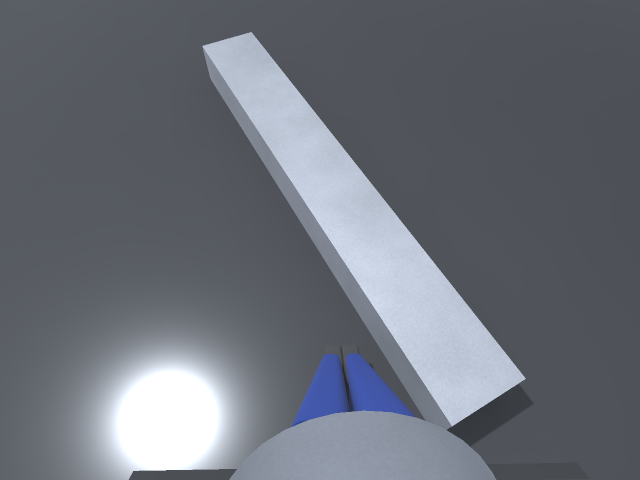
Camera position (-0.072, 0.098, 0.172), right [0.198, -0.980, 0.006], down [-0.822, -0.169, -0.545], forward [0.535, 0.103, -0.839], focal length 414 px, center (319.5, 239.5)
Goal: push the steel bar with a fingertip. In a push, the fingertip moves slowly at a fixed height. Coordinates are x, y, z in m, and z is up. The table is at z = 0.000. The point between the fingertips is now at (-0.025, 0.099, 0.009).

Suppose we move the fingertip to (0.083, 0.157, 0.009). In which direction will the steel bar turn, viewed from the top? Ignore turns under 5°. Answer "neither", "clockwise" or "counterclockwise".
neither

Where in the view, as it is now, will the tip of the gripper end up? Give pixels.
(268, 150)
